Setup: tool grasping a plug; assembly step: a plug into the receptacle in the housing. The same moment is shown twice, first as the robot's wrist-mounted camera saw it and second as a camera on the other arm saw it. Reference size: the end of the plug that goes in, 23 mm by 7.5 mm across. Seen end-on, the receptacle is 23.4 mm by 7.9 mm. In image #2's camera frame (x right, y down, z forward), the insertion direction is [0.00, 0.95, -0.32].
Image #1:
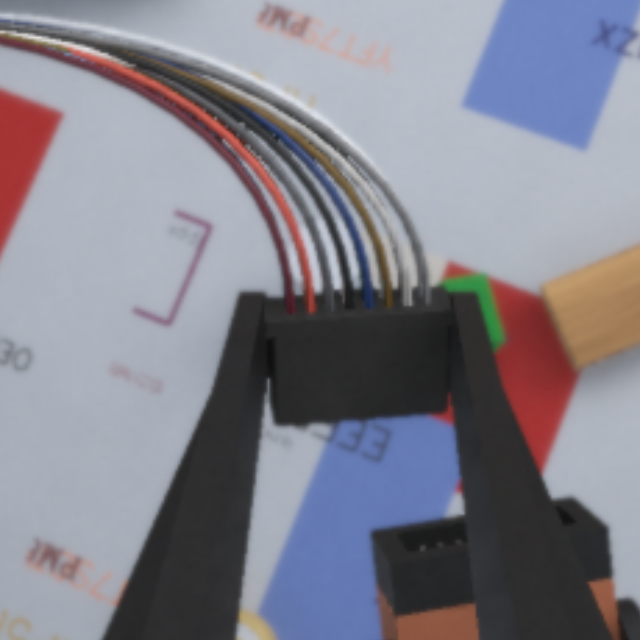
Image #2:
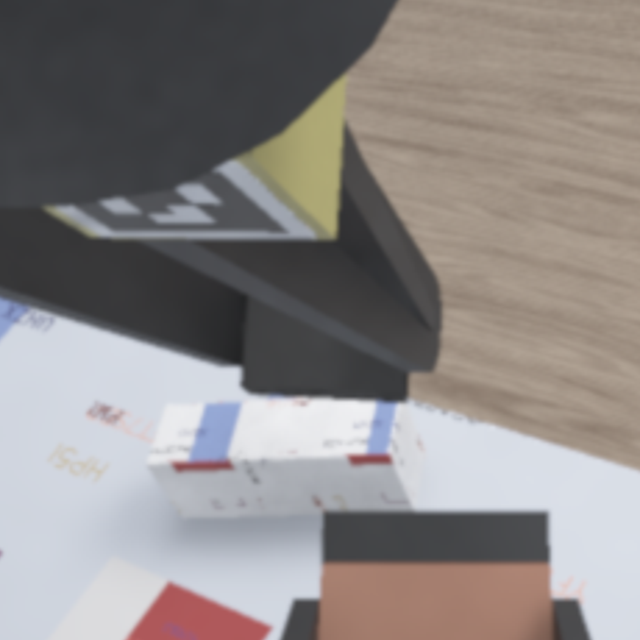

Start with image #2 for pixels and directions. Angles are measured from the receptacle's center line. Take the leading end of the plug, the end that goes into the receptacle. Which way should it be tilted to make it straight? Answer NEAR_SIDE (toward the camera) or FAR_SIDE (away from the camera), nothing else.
NEAR_SIDE
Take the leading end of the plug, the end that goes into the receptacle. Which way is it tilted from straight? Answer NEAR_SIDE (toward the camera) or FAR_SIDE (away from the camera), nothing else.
FAR_SIDE
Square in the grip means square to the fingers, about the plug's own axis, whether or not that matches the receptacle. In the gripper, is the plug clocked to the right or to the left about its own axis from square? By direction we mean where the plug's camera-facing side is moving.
right
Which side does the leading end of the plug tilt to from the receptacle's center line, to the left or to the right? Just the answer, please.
left
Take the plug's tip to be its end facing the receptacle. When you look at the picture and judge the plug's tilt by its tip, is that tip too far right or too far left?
The tip is too far left.
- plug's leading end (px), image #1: (358, 407)
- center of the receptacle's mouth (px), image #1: (486, 528)
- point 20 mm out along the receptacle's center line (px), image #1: (470, 383)
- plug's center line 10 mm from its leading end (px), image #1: (357, 339)
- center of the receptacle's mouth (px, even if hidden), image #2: (436, 526)
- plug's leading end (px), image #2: (324, 396)
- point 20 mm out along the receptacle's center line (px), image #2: (436, 391)
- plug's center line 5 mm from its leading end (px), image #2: (327, 360)
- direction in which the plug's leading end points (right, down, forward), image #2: [-0.06, 1.00, -0.06]
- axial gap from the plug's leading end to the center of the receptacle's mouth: 19.2 mm
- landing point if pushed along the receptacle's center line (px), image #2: (321, 526)
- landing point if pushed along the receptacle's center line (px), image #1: (374, 548)
